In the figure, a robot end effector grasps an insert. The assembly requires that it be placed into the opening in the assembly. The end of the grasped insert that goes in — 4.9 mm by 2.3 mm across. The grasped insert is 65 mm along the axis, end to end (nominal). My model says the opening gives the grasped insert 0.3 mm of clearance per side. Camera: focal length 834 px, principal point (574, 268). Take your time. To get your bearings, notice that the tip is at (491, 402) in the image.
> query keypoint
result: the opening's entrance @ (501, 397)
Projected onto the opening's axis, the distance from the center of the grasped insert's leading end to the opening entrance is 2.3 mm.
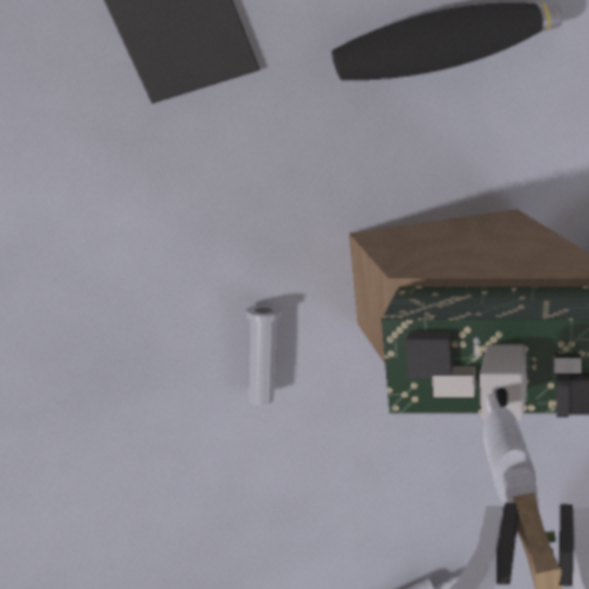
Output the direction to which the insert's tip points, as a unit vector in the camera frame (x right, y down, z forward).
[-0.24, -0.34, 0.91]
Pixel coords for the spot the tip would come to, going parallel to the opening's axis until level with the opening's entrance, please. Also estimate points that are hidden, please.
(492, 397)
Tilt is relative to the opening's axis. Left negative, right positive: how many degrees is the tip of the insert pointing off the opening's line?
-13°
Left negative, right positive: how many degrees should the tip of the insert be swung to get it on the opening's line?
13°
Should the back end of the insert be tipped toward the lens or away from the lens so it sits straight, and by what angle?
Away from the lens, 3°
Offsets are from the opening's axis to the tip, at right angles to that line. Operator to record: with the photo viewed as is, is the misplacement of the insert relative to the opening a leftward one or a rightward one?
Leftward
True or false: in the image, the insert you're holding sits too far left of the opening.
True
